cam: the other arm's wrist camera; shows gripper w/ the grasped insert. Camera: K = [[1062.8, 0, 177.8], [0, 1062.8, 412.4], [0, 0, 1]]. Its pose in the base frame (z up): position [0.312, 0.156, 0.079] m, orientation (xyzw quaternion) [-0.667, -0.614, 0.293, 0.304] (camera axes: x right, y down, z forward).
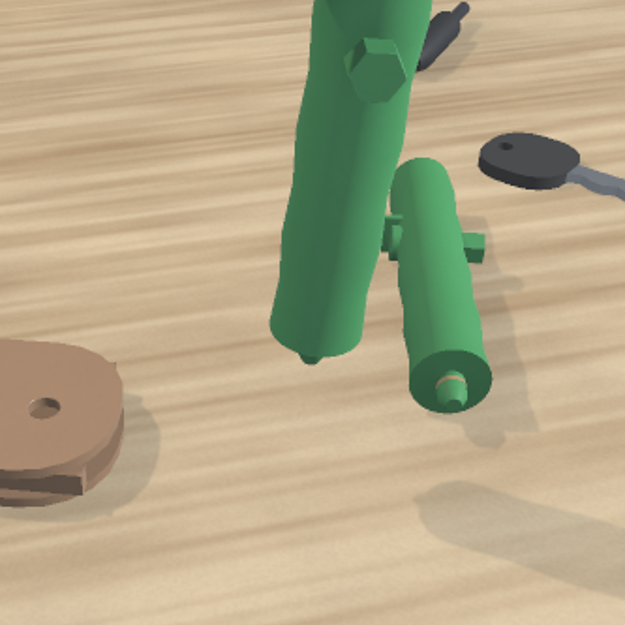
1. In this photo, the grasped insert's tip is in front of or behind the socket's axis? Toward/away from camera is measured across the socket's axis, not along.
In front
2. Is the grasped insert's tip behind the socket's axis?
No
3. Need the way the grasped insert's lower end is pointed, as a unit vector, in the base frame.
[-0.06, -0.06, -1.00]
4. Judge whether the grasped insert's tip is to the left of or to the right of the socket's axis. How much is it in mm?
Right, 43.4 mm
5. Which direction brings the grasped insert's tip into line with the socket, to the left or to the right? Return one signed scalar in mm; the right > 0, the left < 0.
-43.4
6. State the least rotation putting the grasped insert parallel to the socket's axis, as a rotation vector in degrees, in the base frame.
[4, -3, 0]
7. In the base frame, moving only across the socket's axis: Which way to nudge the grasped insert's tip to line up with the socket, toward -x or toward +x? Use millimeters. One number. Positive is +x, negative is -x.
-8.7
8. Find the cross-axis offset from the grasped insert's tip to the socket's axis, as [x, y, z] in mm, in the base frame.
[-8.7, -43.0, 0.0]
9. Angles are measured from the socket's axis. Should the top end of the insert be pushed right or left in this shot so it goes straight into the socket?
Left.
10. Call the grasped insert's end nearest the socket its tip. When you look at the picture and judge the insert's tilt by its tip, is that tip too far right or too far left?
The tip is too far left.
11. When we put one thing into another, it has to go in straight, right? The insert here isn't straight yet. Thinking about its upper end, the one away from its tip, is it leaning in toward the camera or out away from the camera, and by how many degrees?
In toward the camera, 3 degrees.
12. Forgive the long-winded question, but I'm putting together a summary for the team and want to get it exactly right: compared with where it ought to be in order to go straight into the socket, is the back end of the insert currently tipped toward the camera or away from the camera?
Toward
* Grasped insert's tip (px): (310, 359)
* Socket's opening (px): (43, 408)
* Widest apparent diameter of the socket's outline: 33 px
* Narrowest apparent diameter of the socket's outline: 21 px
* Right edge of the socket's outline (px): (60, 407)
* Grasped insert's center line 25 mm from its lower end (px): (334, 222)
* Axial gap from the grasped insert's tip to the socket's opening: 13.8 mm
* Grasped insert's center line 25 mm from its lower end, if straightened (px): (321, 217)
